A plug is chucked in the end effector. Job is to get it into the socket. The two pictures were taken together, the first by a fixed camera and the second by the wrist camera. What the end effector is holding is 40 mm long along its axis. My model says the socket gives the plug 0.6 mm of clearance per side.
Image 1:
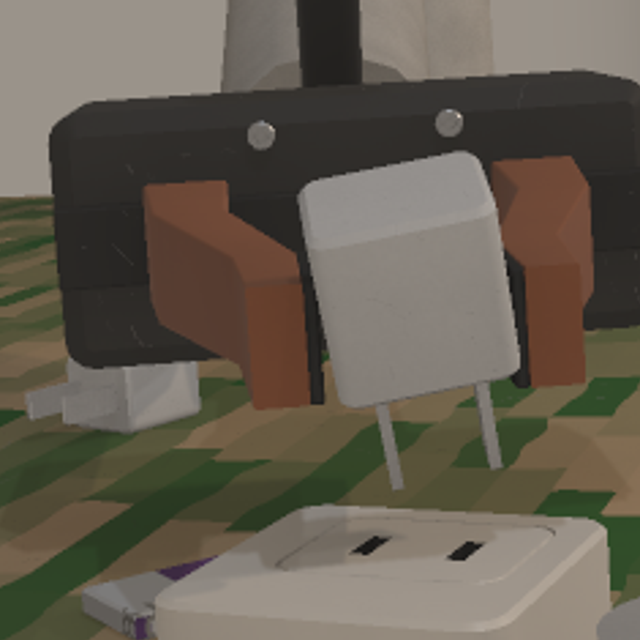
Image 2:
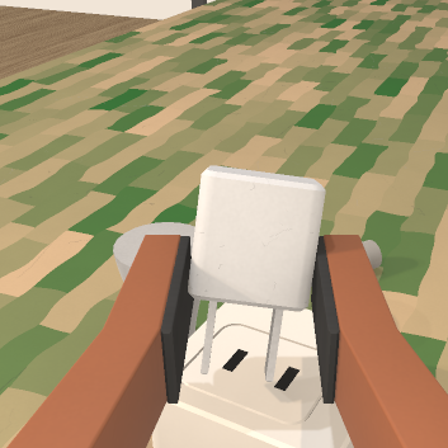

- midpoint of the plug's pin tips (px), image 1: [444, 467]
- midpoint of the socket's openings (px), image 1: [417, 548]
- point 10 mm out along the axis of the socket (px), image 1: [412, 469]
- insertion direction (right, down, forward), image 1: [0.06, 0.99, 0.13]
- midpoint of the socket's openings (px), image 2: [260, 369]
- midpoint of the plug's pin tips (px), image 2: [236, 372]
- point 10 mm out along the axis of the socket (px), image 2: [260, 332]
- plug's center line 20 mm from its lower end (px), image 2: [250, 275]
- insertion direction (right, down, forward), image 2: [0.00, 0.87, 0.50]
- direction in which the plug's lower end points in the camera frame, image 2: [-0.13, 0.98, 0.17]
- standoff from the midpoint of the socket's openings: 7 mm
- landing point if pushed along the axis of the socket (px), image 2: [237, 400]
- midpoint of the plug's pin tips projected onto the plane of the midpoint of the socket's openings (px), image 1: [448, 523]
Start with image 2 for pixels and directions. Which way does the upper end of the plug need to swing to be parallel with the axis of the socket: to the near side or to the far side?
near side
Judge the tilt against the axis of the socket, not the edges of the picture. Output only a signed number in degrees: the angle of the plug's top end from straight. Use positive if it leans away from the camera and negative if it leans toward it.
20
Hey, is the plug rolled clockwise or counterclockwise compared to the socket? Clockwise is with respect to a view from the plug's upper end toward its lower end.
counterclockwise
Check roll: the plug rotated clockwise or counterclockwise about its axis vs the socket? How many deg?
28° counterclockwise
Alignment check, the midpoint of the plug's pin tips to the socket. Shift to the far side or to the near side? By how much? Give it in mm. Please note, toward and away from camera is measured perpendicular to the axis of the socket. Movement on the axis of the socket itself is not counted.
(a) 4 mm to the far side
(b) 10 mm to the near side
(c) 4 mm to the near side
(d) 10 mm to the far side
d
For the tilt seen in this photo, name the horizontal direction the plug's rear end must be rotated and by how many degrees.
Left, 8°
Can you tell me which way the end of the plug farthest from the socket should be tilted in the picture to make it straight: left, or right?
Left
